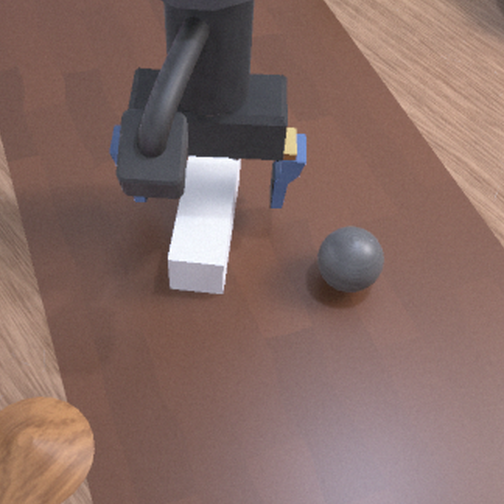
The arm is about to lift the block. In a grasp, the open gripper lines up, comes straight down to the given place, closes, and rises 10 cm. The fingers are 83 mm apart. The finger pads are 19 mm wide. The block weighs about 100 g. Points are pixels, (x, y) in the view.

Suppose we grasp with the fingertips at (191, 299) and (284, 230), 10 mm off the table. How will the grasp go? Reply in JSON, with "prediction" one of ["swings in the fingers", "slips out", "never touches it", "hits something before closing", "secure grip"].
{"prediction": "slips out"}
